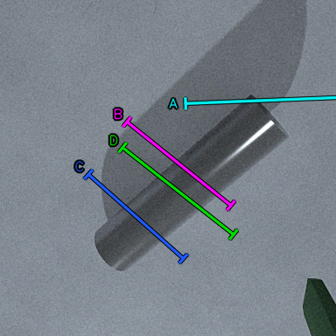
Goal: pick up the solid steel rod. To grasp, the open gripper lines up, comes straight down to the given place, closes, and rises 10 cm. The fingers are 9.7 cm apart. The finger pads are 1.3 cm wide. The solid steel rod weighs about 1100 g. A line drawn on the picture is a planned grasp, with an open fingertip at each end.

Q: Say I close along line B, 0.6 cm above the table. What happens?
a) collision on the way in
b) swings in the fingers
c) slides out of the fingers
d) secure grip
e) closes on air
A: d
